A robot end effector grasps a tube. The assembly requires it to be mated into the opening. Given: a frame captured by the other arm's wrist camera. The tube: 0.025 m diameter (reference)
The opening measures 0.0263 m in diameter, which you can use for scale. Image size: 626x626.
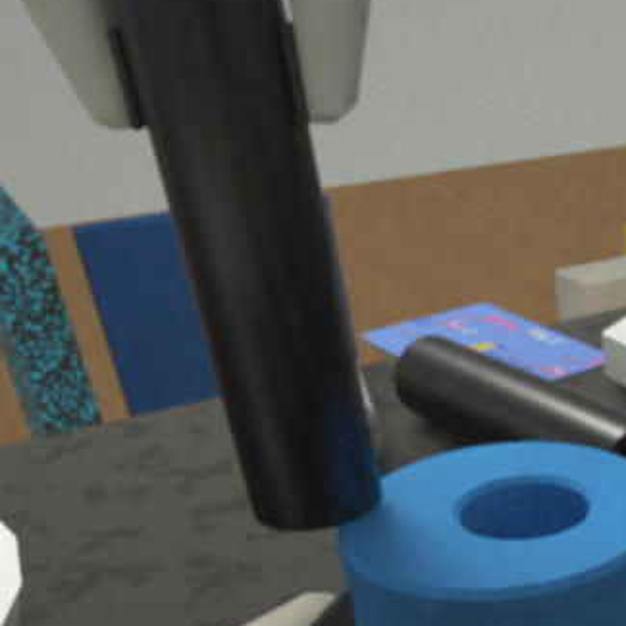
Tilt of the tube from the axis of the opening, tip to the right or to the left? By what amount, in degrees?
0°
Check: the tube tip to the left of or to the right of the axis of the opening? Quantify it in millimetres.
Left, 39 mm
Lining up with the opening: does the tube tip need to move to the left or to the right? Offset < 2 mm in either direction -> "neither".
Right
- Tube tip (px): (318, 501)
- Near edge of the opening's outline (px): (534, 535)
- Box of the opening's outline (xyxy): [458, 477, 589, 537]
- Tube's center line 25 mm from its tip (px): (290, 383)
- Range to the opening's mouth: 23.8 cm
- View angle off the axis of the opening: 63°
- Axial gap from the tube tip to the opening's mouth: 2 mm
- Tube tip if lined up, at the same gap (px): (523, 495)
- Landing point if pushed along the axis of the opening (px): (321, 512)
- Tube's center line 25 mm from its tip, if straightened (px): (291, 382)
